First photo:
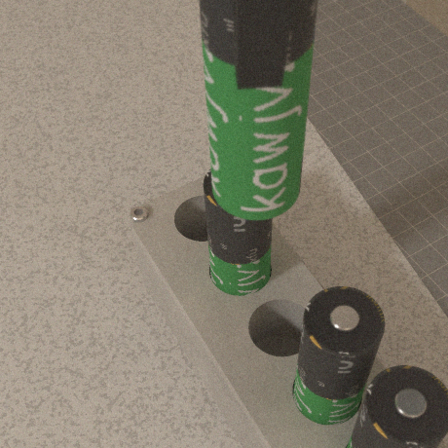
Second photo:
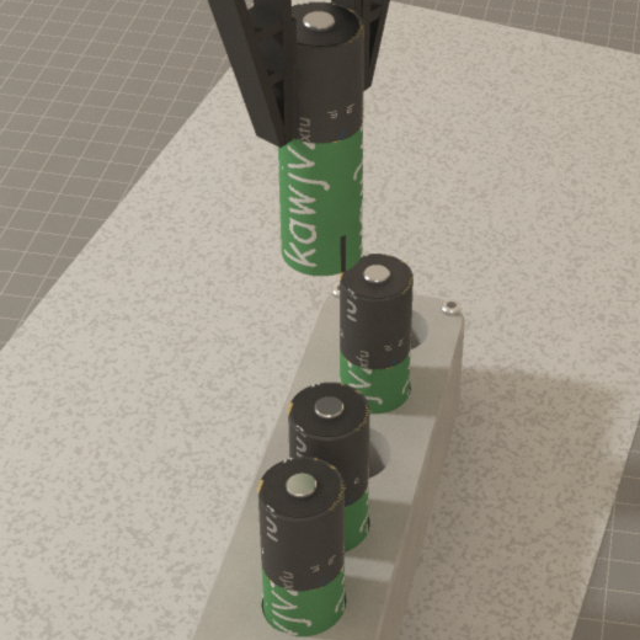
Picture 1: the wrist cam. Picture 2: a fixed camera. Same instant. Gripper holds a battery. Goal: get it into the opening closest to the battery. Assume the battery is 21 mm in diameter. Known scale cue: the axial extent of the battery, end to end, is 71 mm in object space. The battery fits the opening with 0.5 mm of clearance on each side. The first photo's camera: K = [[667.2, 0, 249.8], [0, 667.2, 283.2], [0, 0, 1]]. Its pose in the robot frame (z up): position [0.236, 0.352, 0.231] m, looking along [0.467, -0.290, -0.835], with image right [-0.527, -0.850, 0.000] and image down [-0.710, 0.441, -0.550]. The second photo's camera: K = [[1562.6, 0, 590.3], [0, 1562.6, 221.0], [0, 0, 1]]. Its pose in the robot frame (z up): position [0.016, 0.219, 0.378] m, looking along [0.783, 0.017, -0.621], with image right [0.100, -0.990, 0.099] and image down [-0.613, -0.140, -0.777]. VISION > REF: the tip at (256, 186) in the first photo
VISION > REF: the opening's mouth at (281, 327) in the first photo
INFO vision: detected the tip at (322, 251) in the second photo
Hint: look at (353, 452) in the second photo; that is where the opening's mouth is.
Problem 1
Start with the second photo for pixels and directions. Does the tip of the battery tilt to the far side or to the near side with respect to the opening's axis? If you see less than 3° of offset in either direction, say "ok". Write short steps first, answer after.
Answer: If it were straight, the battery would be seen about 50° from end-on
It's seen about 50° from end-on
Its top leans 50 - 50 = 0°
Answer: ok
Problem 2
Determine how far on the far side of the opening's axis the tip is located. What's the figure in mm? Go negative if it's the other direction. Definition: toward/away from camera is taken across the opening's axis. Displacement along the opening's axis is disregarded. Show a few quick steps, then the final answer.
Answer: The second photo: tip at (322, 251), opening at (353, 452)
The first photo: tip at (256, 186), opening at (281, 327)
Let g be the gap along the axis, d the offset away from the second photo's camera, and s the offset to the right in the second photo
s ≈ -8.4 mm
In the second photo it looks 52.5 mm out along the axis: 0.68 g + 0.73 d + 0.01 s = 52.5
In the first photo it looks -8.6 mm across the axis (right is positive): -0.77 d + 0.64 s = -8.6
Solving: g = 72.8 mm, d = 4.2 mm
Answer: 4.2
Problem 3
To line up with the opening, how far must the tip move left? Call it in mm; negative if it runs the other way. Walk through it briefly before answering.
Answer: Tip at (322, 251), opening at (353, 452)
Gap along the axis ≈ 73.0 mm
Pushed straight in, it lands at (323, 442)
Its miss has a component of 29.3 px left
Scale that way ≈ 3.48 px/mm
Offset = 29.3 / 3.48 = 8.4 mm
Answer: -8.4
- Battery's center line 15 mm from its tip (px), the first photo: (256, 141)
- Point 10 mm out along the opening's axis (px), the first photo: (282, 311)
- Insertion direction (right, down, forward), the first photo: [0.00, 0.55, 0.84]
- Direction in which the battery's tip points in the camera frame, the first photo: [0.00, 0.55, 0.84]
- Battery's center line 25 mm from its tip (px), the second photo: (321, 175)
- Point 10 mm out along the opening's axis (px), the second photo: (353, 428)
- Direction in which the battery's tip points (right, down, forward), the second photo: [-0.10, 0.78, 0.62]
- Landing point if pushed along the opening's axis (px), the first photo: (254, 335)
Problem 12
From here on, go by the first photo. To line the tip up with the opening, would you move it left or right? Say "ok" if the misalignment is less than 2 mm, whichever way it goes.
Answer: Right
